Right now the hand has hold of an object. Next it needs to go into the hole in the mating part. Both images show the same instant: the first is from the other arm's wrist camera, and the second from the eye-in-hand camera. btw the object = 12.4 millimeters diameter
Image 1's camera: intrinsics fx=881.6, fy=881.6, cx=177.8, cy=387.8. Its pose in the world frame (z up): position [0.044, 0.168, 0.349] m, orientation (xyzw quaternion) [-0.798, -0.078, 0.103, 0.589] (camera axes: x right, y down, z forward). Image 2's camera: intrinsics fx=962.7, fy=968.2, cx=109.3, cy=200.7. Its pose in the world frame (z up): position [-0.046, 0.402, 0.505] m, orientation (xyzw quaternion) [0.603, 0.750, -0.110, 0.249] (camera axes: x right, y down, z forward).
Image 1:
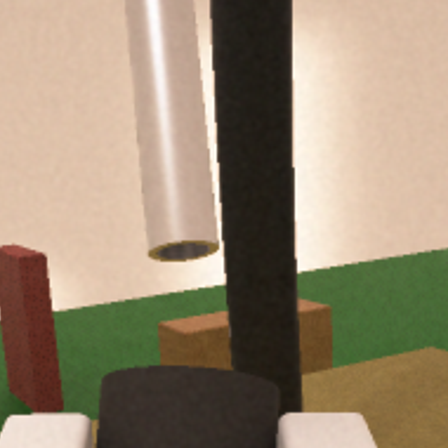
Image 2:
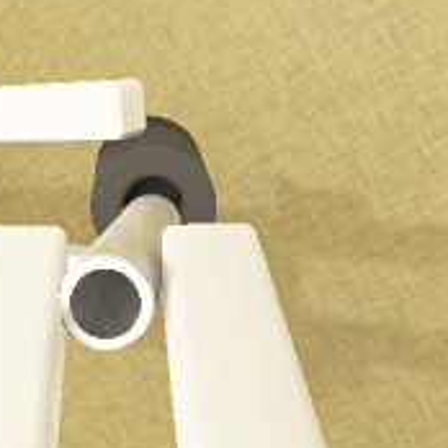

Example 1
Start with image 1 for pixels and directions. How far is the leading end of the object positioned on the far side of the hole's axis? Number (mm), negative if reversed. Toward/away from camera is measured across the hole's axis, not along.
-1
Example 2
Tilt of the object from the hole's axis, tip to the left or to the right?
Right
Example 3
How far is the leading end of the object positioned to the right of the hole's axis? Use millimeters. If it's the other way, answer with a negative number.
-2
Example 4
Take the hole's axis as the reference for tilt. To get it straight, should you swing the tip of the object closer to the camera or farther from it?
closer
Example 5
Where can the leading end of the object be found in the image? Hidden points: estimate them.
[183, 251]
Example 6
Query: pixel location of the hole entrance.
[190, 387]
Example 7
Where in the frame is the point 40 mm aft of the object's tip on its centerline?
[162, 34]
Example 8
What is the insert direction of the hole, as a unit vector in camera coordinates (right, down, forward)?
[-0.06, 0.98, -0.21]
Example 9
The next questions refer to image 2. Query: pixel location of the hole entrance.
[153, 207]
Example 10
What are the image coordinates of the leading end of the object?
[151, 224]
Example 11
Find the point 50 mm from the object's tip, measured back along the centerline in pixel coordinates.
[129, 262]
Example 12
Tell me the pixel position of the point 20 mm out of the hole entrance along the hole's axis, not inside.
[156, 230]
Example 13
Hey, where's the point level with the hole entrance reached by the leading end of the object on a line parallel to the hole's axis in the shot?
[148, 197]
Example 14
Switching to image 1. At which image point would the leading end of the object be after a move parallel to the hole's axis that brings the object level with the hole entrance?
[175, 385]
